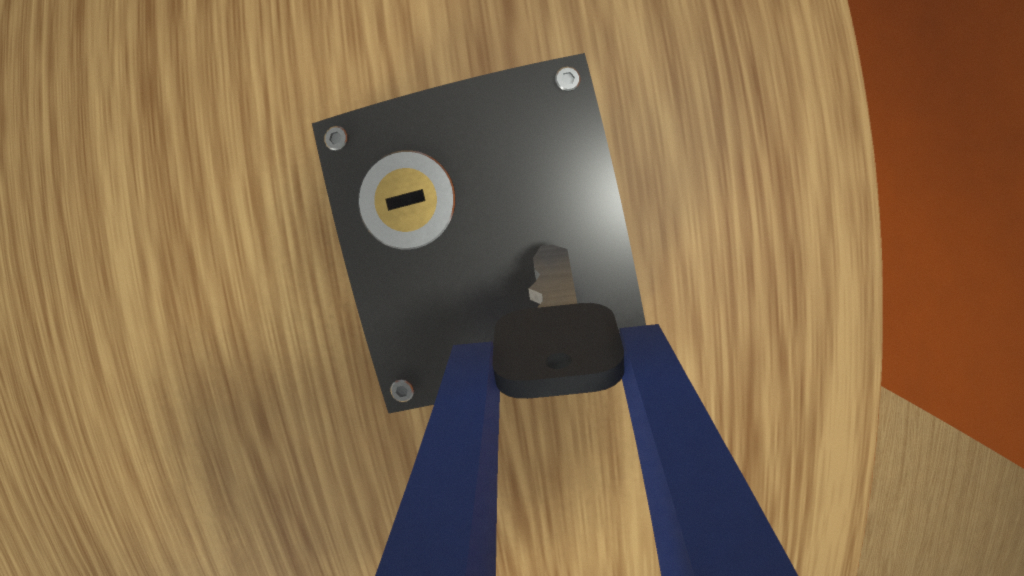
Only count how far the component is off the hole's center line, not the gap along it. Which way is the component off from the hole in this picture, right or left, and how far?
Right, 31.8 mm

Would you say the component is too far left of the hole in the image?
No

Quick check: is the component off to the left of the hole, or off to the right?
It's off to the right.

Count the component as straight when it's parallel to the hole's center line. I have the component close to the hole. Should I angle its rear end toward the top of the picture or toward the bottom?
Top

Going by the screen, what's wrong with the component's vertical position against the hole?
It's low

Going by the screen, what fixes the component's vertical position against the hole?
Bring it higher

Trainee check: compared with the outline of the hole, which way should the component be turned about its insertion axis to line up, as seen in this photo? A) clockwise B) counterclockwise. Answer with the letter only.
B
